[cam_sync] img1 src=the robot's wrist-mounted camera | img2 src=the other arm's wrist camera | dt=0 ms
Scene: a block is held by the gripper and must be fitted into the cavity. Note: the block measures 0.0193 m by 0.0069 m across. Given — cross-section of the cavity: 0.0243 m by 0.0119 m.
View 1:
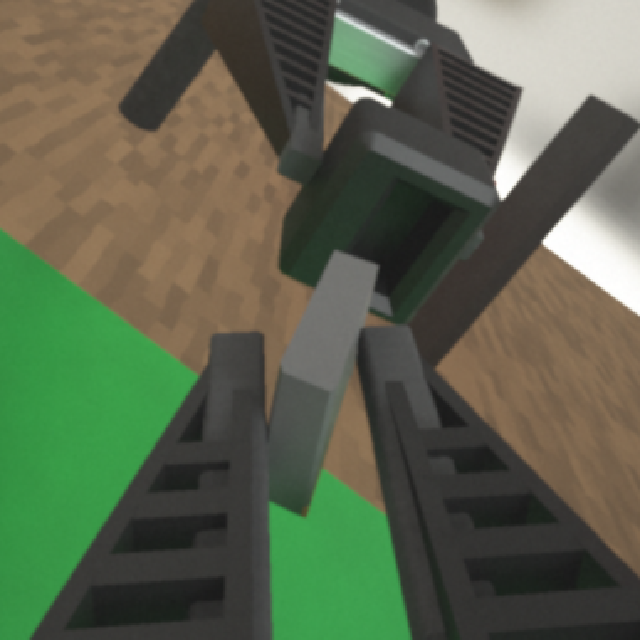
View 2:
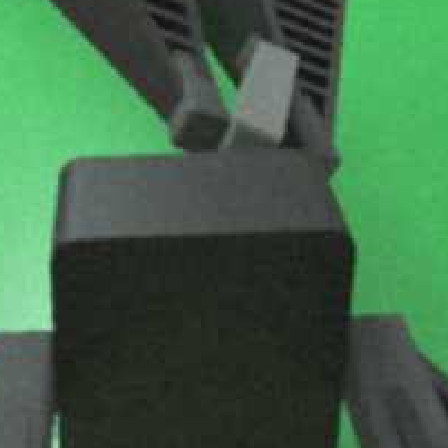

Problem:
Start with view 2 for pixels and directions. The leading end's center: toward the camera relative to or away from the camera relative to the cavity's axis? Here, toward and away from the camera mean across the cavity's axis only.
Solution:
Away
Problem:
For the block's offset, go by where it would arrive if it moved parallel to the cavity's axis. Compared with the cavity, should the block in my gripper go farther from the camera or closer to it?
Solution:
It should go closer to the camera.
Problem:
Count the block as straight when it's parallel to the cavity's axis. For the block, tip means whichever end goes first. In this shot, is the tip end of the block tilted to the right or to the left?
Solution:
It's tilted to the left.
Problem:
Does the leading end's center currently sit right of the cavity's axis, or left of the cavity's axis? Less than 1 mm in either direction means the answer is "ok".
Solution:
Right
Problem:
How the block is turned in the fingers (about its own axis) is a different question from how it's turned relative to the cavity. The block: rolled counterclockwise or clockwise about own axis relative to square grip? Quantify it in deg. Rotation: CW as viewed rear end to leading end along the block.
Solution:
Clockwise, 10 deg
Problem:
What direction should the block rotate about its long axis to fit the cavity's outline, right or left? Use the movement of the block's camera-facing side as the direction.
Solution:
Left
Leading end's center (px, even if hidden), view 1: (344, 309)
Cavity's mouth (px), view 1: (393, 249)
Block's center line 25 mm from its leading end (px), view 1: (294, 438)
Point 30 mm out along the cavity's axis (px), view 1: (414, 397)
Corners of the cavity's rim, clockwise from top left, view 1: (399, 189), (456, 216), (388, 306), (335, 281)
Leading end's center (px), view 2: (235, 181)
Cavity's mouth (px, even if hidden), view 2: (171, 278)
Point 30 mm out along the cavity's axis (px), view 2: (157, 141)
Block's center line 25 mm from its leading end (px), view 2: (259, 94)
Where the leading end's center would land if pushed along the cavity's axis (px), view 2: (258, 276)
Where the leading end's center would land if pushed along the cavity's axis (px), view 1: (342, 227)
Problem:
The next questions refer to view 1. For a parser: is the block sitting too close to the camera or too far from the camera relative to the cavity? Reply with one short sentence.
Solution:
It is too close to the camera.
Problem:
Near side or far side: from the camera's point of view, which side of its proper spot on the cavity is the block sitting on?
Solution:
Near side
